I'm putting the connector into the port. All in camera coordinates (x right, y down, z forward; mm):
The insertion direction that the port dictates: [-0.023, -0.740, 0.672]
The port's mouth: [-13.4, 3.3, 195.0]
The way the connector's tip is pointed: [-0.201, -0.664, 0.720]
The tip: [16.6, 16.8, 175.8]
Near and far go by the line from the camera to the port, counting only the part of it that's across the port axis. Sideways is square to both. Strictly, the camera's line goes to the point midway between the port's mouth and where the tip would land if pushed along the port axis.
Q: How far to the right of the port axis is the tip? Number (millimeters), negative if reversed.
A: 30

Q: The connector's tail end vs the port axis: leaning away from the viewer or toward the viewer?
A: toward

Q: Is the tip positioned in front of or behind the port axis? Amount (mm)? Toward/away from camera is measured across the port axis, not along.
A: in front, 4 mm

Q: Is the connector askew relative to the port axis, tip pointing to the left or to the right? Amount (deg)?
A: left, 10 degrees
